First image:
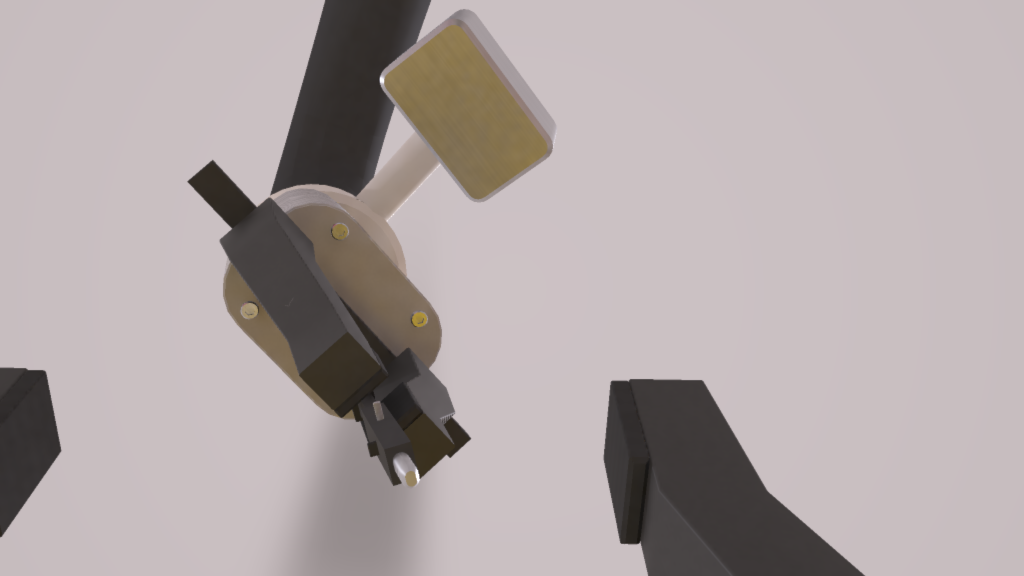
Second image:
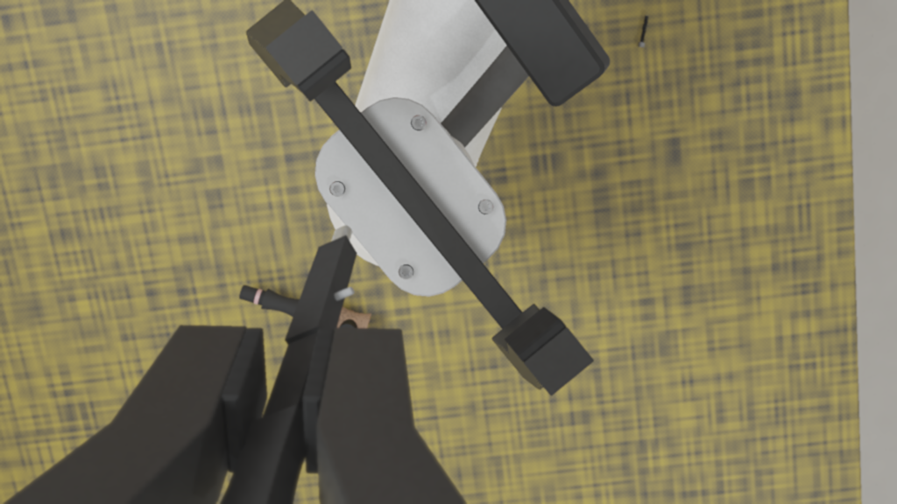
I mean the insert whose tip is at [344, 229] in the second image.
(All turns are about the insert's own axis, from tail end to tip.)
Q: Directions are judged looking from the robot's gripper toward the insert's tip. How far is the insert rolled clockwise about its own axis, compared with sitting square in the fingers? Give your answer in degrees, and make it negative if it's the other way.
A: -28

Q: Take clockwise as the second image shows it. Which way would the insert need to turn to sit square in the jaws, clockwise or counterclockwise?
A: Clockwise

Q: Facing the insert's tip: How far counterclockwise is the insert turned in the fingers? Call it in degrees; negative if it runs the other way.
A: -28

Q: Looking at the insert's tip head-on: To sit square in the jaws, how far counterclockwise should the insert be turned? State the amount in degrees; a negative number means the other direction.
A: 28
